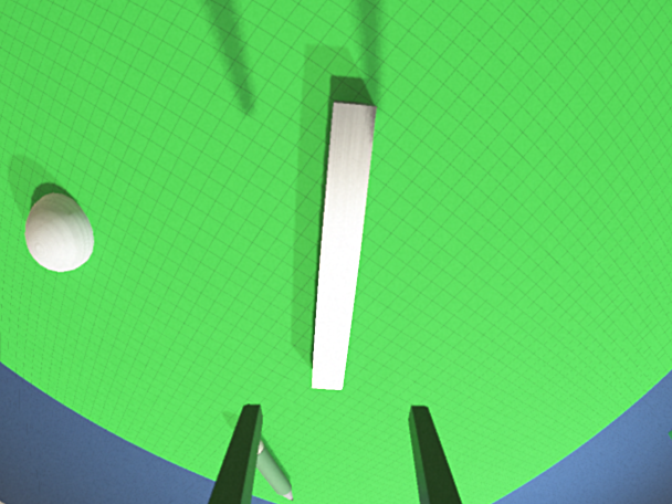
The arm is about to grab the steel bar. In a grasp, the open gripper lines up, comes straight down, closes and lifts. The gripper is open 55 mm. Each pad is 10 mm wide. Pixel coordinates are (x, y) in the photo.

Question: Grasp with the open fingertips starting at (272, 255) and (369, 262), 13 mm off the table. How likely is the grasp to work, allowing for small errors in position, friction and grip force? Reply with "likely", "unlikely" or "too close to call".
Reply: too close to call
